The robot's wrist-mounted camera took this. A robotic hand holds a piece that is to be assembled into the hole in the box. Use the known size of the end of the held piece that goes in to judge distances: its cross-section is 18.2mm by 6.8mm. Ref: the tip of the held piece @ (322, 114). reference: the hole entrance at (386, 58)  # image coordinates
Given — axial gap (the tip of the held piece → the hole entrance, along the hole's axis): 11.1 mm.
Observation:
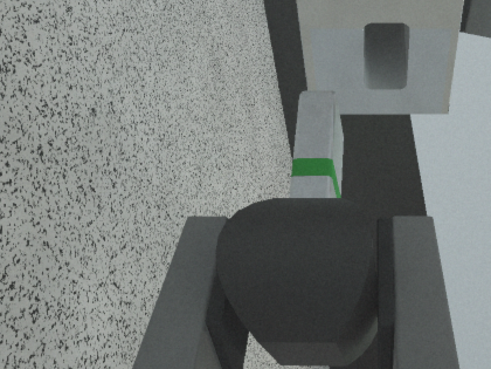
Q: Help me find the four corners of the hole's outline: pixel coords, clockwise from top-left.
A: (363, 22), (410, 22), (406, 89), (364, 89)
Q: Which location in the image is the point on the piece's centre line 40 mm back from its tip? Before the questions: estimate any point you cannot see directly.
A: (306, 351)
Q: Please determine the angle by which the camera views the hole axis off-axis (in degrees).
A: 49 deg
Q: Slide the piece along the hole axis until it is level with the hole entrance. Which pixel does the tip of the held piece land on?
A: (326, 69)
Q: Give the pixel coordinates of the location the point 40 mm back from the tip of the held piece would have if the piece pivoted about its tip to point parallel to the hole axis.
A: (304, 342)
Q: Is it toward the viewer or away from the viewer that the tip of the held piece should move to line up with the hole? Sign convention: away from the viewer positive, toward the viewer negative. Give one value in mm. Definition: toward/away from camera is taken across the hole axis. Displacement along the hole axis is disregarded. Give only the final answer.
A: -4
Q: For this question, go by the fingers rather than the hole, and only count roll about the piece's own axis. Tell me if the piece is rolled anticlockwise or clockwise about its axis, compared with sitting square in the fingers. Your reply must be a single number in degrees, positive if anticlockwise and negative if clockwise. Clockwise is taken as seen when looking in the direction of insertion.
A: 2
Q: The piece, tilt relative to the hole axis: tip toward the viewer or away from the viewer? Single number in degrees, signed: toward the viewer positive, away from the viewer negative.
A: 7
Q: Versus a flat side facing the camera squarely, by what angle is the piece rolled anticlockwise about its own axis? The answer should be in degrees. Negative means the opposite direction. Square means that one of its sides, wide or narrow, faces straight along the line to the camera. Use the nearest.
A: 8
